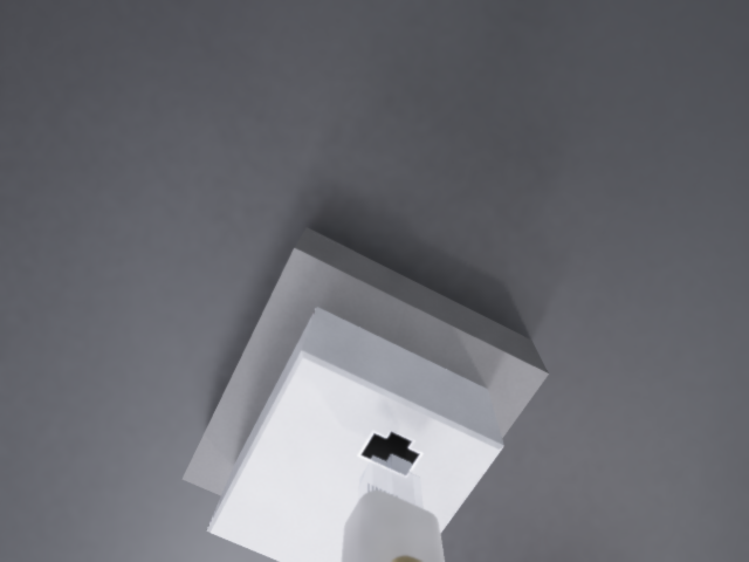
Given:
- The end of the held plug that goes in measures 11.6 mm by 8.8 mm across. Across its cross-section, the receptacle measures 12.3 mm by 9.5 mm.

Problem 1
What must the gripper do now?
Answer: Swing the held plug's back end 3 degrees further from the camera, pivoting on its tip. Then guide it straight in.
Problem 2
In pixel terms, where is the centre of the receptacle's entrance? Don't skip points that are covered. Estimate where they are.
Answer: (390, 454)
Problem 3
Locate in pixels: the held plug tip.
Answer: (389, 477)
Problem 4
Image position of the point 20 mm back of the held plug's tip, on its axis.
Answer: (391, 544)
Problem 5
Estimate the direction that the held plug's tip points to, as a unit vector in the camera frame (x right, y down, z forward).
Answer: [0.01, -0.29, 0.96]
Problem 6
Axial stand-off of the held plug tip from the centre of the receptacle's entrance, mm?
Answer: 7.8 mm
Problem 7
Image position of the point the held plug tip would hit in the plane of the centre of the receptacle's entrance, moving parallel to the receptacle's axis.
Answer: (390, 454)
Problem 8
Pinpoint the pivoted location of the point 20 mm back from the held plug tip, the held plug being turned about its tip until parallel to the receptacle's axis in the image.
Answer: (388, 549)
